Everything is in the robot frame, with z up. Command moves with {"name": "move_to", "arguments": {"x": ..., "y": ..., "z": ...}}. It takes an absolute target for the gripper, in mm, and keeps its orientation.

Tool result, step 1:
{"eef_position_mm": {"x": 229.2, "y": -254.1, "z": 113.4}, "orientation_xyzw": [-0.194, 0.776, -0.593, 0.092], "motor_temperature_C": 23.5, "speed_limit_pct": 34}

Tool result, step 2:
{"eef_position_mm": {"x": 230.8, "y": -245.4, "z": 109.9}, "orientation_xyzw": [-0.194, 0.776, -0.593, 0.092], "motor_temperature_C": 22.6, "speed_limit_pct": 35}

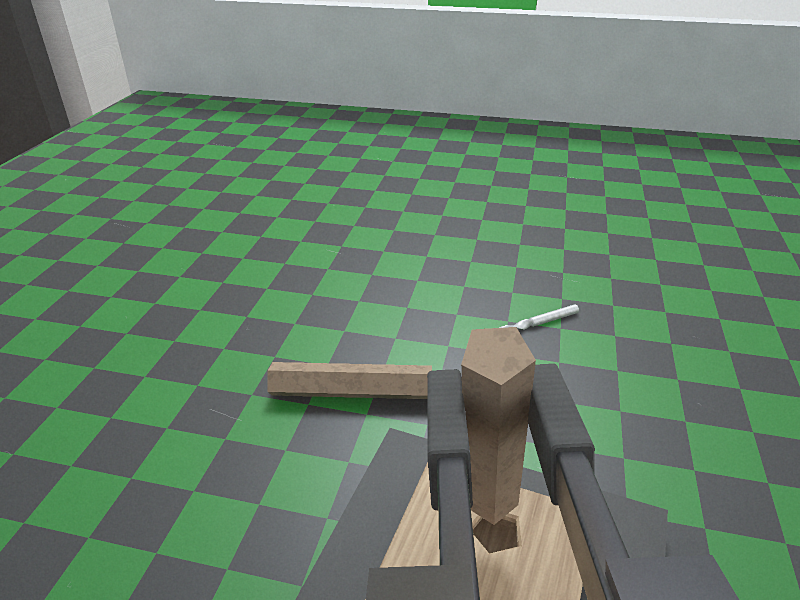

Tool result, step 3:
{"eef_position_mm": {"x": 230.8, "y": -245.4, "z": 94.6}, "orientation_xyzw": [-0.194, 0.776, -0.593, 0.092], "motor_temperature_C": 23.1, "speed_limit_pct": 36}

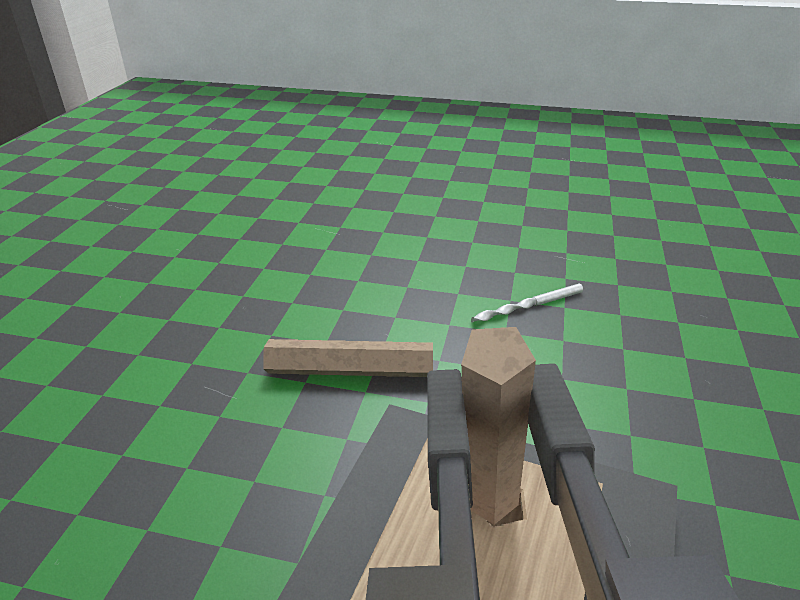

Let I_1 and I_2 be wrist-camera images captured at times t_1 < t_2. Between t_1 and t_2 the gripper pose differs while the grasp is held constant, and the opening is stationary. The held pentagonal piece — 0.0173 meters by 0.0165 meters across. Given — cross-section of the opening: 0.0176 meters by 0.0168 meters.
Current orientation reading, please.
[-0.194, 0.776, -0.593, 0.092]
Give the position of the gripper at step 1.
{"x": 229.2, "y": -254.1, "z": 113.4}
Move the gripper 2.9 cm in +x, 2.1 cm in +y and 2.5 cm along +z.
{"name": "move_to", "arguments": {"x": 259.8, "y": -224.4, "z": 119.6}}
